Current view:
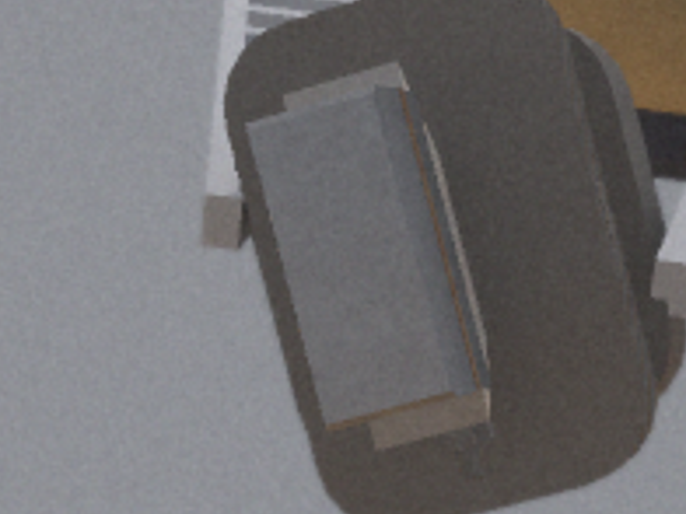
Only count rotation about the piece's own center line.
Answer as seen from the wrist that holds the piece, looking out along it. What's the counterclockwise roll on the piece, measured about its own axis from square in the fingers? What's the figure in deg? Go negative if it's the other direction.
-24
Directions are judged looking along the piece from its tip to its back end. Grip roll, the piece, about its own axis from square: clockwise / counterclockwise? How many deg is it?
24 degrees counterclockwise
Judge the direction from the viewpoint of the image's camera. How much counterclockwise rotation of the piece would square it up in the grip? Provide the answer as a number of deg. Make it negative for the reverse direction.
-24
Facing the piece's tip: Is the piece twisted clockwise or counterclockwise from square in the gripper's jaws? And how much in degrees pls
24 degrees counterclockwise
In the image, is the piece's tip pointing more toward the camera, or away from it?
toward
